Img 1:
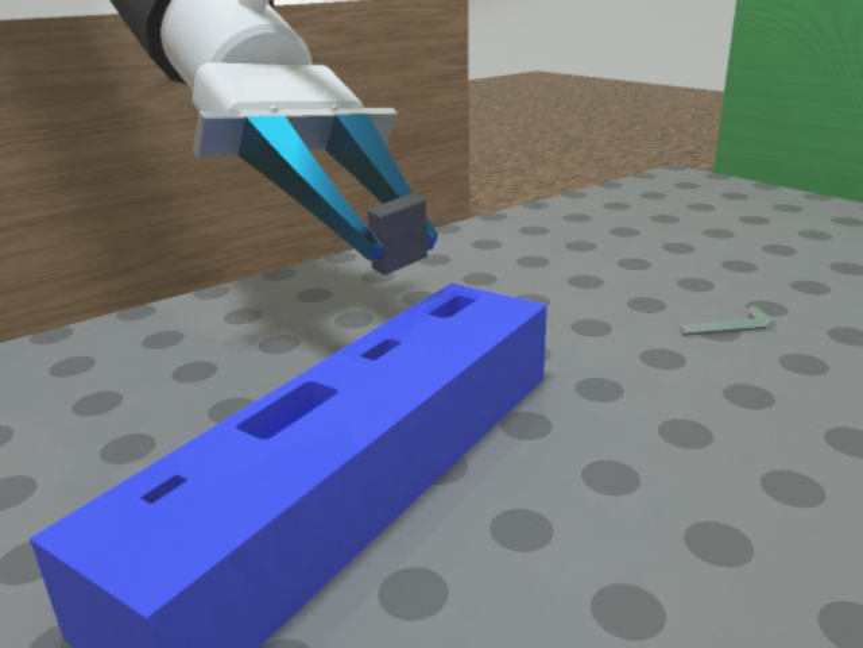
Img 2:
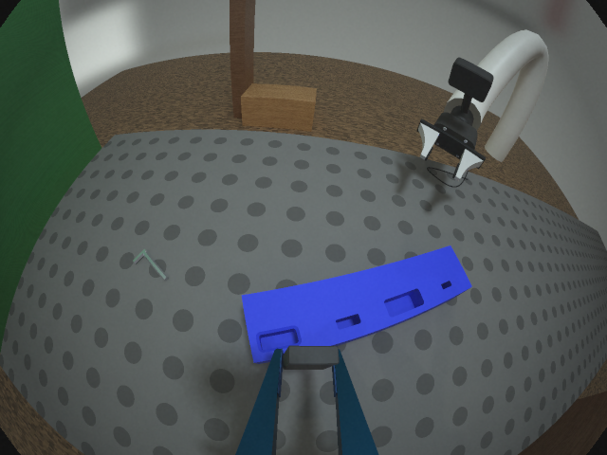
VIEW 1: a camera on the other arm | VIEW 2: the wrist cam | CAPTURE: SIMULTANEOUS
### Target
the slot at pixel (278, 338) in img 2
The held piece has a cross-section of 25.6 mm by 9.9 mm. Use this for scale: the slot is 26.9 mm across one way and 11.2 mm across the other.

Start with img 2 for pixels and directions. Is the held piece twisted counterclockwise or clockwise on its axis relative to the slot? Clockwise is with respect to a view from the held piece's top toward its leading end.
Clockwise

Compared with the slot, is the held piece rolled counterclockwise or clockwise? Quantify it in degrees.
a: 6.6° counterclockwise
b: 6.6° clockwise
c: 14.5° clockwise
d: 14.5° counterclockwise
c

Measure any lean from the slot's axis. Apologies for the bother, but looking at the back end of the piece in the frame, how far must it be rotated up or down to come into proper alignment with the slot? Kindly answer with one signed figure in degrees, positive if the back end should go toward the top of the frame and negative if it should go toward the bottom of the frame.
-5.5°

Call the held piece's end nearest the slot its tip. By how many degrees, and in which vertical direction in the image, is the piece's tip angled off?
5.5° down

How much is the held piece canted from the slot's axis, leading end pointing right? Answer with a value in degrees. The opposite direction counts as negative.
-4.6

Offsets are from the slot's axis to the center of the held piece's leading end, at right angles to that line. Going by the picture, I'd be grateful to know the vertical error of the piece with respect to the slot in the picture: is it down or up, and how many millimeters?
Down, 17 mm

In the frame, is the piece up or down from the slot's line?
It's down from the line in the frame.

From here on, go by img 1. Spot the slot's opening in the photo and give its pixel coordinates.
(452, 303)

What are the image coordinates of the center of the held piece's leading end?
(400, 263)

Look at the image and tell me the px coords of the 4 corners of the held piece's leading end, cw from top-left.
(372, 268), (414, 251), (427, 257), (384, 275)

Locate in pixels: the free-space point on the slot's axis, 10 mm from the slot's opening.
(451, 283)

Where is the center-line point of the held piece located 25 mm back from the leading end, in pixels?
(397, 211)

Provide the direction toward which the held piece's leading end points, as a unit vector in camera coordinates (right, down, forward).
[0.03, 0.84, 0.54]

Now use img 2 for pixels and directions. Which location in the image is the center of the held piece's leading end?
(303, 362)

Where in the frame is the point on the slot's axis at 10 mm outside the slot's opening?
(278, 337)

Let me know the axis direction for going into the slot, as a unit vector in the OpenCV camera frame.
[-0.10, 0.58, 0.81]

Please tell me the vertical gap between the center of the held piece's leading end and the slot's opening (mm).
19 mm

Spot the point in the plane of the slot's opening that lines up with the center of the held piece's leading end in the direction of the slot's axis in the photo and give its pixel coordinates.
(300, 363)

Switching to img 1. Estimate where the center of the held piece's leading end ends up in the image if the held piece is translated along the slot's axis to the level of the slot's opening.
(402, 302)

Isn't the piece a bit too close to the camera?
No
